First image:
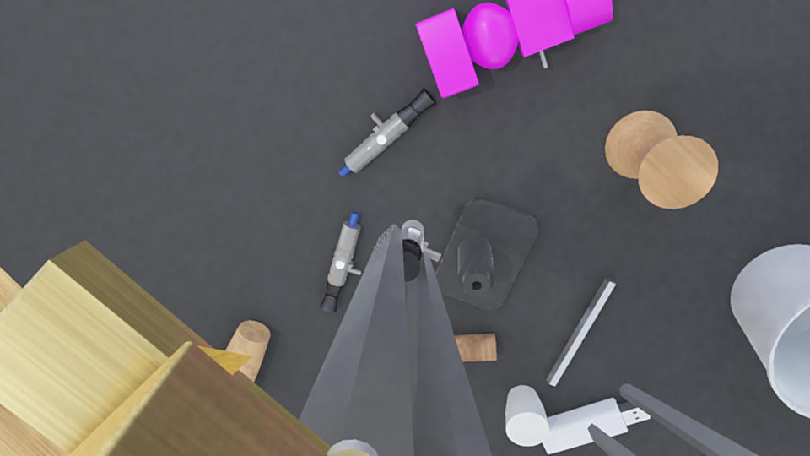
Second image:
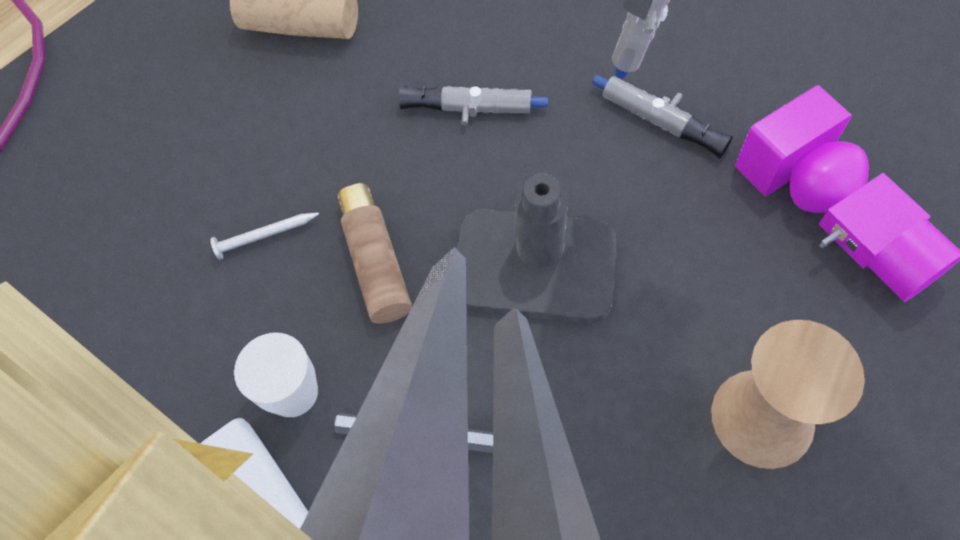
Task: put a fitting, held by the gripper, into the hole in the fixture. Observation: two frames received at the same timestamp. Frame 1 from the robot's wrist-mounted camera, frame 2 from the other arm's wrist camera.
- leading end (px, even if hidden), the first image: (413, 227)
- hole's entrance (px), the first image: (476, 286)
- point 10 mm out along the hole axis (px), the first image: (477, 298)
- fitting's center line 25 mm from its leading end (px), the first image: (409, 243)
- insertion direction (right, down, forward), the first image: [0.09, -0.37, 0.92]
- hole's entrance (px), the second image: (541, 189)
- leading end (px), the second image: (620, 75)
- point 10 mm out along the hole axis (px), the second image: (542, 169)
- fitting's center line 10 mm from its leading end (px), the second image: (630, 50)
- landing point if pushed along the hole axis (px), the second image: (616, 99)
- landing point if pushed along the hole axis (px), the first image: (415, 216)
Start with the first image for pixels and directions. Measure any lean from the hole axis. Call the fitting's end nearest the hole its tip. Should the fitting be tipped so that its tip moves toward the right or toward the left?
Its tip should move toward the right.
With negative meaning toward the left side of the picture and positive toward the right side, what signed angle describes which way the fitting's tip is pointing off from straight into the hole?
-2°
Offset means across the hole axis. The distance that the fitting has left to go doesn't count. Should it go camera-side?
No.
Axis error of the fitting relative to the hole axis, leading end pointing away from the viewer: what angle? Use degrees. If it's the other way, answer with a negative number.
10
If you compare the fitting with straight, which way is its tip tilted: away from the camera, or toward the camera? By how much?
Away from the camera, 10 degrees
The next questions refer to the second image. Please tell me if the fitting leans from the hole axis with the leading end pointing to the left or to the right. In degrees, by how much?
left, 10°
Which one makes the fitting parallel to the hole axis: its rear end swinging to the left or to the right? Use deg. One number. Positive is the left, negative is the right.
10
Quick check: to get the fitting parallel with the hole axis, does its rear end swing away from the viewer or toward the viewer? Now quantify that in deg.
toward, 2°
